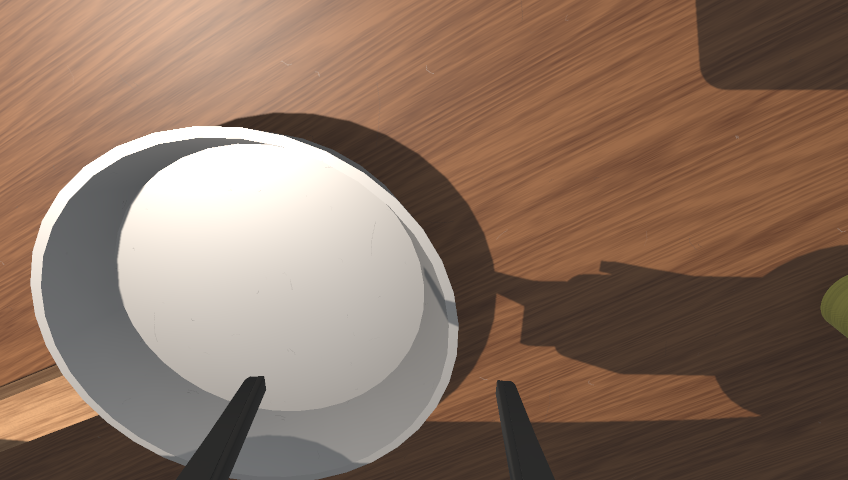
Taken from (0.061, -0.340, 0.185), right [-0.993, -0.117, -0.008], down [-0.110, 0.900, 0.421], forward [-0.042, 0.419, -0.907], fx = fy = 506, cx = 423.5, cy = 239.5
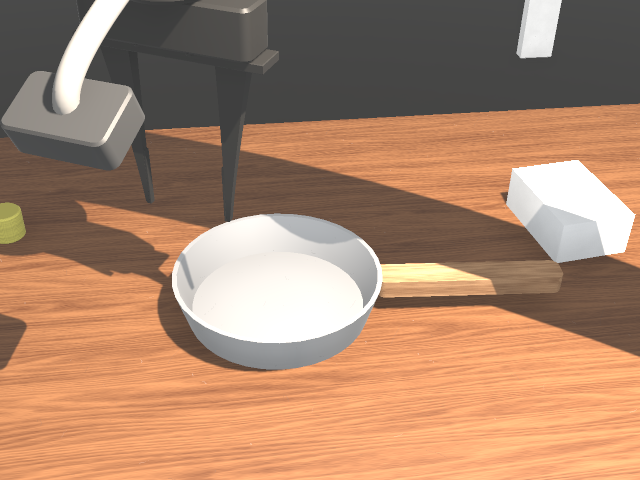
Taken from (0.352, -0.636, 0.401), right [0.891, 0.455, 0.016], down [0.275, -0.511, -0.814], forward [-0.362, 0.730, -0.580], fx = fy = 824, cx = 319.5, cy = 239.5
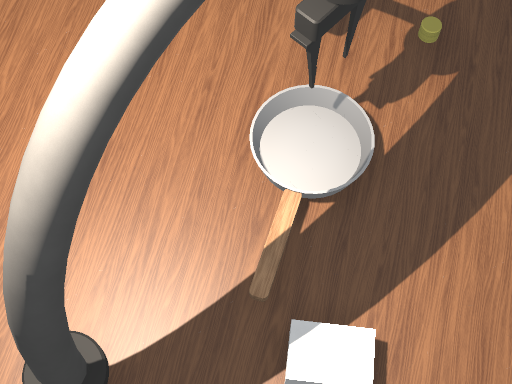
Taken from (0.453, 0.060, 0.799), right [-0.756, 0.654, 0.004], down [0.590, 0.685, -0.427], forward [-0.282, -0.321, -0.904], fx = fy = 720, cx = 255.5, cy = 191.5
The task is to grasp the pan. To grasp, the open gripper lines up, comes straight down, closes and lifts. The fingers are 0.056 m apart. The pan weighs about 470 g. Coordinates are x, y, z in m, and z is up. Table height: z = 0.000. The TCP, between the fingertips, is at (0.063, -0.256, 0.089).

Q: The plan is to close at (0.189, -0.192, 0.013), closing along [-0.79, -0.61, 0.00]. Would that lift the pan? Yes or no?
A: No
